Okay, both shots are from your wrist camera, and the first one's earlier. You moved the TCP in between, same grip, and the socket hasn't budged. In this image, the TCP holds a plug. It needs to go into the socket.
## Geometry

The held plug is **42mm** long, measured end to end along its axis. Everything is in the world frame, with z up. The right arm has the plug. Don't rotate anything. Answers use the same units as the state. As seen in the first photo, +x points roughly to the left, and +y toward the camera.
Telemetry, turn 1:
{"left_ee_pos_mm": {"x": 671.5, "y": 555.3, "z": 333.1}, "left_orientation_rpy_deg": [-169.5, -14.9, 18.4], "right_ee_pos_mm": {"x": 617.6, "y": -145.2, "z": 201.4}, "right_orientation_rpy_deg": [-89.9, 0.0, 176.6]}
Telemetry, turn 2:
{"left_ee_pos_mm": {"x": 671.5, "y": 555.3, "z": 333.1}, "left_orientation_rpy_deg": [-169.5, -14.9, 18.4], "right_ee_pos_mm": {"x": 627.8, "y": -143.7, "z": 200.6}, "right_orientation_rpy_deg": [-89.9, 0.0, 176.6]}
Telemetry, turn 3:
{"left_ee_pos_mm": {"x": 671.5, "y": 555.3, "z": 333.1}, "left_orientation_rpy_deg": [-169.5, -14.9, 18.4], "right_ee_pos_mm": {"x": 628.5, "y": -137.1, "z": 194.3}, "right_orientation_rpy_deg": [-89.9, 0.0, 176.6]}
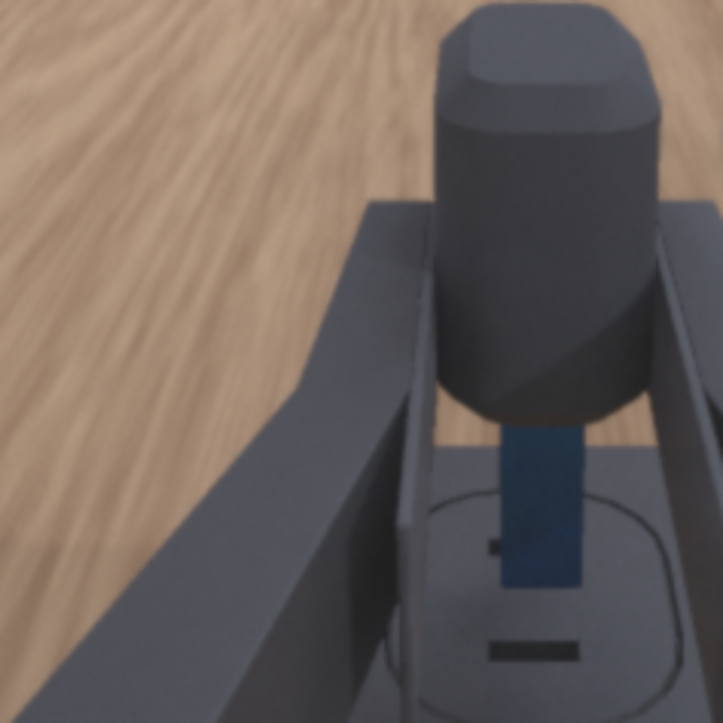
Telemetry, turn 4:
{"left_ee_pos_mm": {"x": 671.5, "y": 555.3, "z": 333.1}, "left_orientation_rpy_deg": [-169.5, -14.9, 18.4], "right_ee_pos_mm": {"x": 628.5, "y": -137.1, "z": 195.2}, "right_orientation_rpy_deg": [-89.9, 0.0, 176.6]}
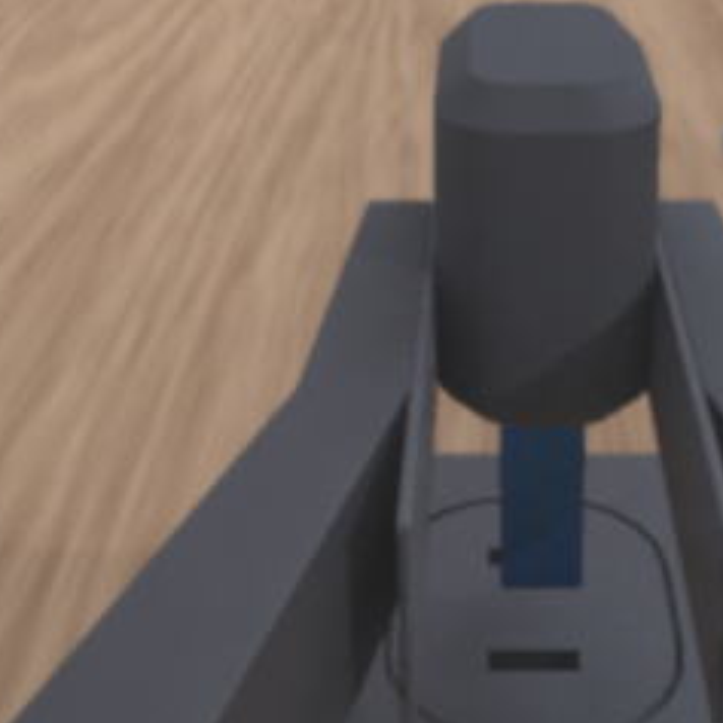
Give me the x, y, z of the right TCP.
{"x": 628.5, "y": -137.1, "z": 195.2}

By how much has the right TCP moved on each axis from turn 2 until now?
{"x": 0.7, "y": 6.6, "z": -5.4}
